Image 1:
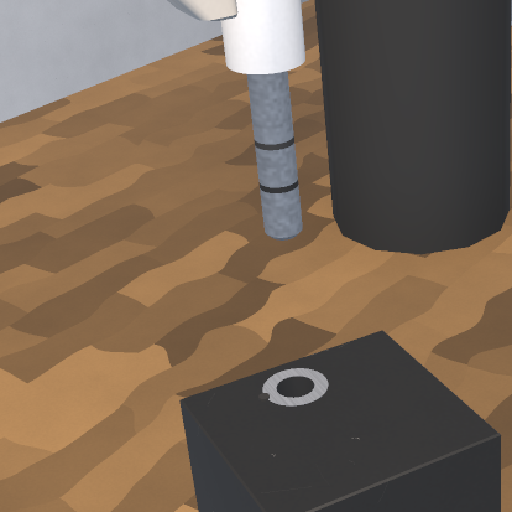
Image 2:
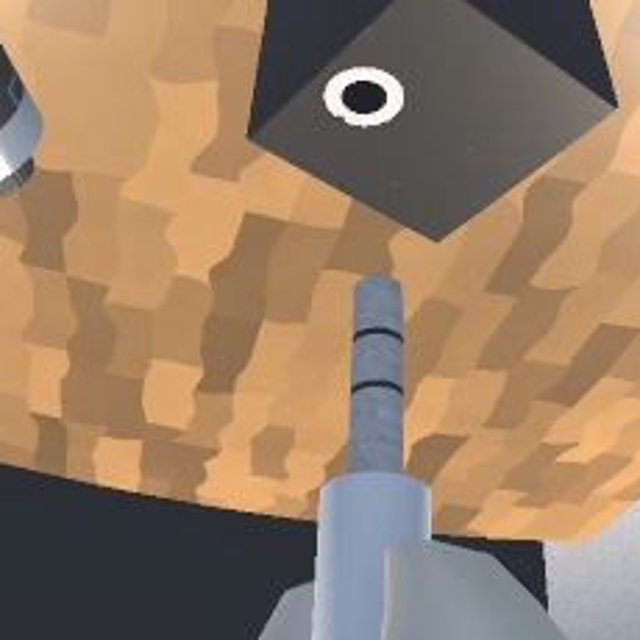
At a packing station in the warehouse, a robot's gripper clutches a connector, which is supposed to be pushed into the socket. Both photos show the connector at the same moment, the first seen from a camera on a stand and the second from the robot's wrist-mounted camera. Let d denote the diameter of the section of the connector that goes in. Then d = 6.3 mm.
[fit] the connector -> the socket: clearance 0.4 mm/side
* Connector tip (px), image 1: (284, 234)
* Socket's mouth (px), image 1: (295, 386)
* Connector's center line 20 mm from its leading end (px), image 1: (272, 122)
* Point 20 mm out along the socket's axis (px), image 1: (285, 293)
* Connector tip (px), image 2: (378, 283)
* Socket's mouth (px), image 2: (364, 97)
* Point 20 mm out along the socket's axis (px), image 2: (361, 195)
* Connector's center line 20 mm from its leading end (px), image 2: (376, 418)
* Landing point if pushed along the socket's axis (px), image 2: (379, 109)
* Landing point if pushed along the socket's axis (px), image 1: (301, 396)
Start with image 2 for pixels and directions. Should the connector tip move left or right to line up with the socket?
Left
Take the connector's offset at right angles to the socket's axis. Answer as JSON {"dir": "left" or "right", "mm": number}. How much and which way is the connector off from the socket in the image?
{"dir": "right", "mm": 2}
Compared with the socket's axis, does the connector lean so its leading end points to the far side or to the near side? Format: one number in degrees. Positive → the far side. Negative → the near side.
0
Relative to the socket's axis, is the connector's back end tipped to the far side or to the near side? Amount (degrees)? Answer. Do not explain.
0°
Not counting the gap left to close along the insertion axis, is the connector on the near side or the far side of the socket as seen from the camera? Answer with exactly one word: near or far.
far
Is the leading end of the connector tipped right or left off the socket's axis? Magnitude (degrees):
0°
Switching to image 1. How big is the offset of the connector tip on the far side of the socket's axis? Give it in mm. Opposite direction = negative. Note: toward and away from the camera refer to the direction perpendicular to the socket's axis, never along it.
-3
